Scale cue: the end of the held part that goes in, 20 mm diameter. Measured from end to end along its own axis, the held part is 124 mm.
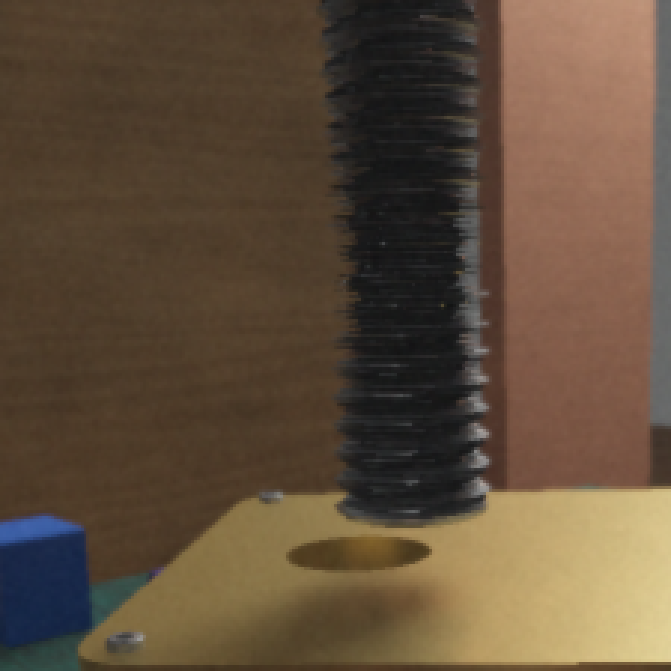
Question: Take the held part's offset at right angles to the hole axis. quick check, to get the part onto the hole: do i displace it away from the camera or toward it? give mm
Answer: away from the camera, 13 mm
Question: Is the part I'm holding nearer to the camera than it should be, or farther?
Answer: It's nearer than it should be.
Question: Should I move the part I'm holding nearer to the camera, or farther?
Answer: I should move it farther.
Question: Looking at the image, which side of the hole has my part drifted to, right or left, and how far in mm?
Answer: Right, 7 mm
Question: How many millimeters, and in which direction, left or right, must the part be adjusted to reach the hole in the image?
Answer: 7 mm, left
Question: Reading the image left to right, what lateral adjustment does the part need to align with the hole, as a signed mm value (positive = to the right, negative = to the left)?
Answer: -7 mm
